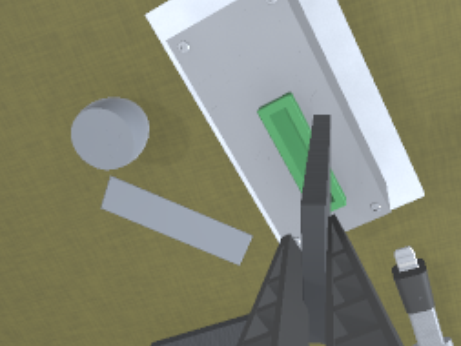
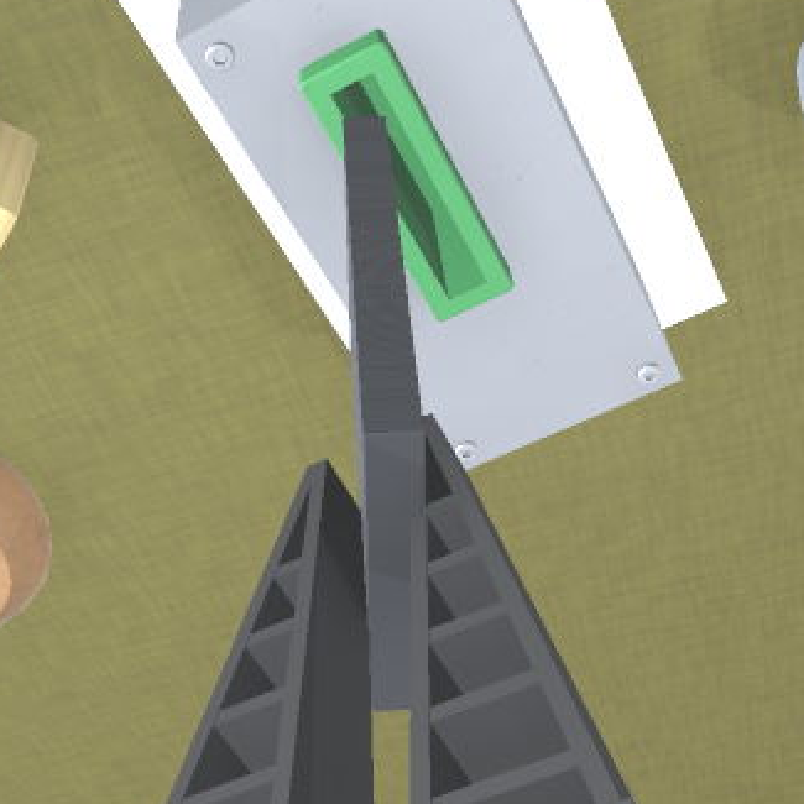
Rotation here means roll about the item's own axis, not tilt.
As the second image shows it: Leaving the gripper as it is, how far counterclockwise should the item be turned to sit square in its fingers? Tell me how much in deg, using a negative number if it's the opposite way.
26
